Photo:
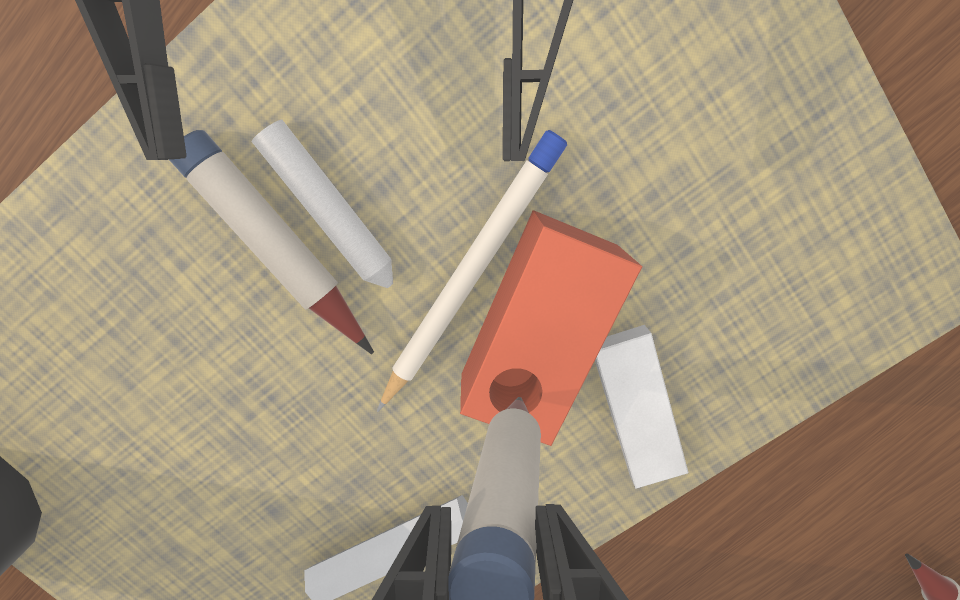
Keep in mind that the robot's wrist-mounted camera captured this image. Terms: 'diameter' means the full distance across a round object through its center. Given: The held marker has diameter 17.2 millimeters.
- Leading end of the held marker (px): (519, 399)
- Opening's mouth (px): (515, 392)
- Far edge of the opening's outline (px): (519, 415)
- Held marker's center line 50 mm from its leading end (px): (510, 458)
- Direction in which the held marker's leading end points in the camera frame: [0.12, -0.18, 0.98]
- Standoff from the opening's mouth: 3.1 mm
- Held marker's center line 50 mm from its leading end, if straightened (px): (533, 478)
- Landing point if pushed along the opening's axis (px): (518, 395)
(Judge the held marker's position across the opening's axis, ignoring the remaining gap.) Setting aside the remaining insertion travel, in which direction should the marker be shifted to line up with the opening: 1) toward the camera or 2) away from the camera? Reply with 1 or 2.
1
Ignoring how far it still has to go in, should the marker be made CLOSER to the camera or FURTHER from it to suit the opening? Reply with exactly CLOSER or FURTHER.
CLOSER
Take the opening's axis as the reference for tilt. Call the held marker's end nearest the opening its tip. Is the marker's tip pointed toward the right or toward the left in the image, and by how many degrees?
Toward the right, 7°
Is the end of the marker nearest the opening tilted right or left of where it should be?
right
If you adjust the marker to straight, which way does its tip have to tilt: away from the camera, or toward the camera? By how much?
Toward the camera, 9 degrees
